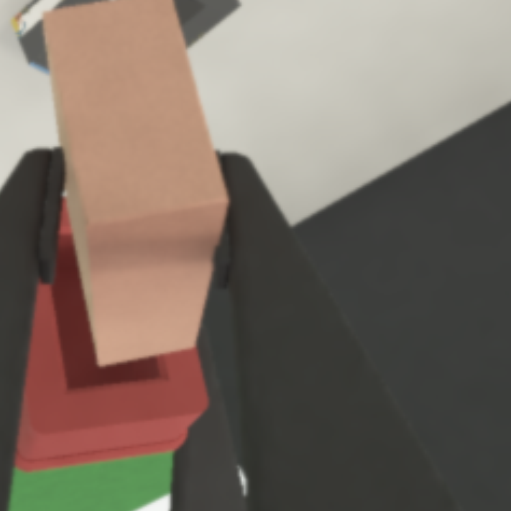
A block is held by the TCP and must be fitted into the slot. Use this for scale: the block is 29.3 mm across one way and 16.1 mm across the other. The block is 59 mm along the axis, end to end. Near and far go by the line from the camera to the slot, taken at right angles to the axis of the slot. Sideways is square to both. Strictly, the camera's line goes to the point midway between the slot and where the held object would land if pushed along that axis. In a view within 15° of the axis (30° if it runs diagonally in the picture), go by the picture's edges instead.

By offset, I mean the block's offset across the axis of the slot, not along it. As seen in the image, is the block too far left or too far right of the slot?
Too far right
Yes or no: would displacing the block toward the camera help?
No
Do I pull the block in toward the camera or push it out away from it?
Push it out away from the camera, 2.0 mm.
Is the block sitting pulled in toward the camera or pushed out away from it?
Pulled in toward the camera, 2.0 mm.
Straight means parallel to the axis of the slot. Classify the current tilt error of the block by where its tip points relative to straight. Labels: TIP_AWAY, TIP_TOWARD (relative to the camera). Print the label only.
TIP_AWAY
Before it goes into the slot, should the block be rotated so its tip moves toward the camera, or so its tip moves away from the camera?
It should be rotated so its tip moves toward the camera.
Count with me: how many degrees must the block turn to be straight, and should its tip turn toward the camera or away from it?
8 degrees, toward the camera.
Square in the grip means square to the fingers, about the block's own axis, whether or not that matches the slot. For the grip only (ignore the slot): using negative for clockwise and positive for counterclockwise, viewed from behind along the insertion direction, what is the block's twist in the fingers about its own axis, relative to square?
13°
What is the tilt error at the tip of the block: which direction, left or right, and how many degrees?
Right, 9°
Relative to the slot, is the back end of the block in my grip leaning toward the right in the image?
No
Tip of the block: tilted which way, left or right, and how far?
9° to the right
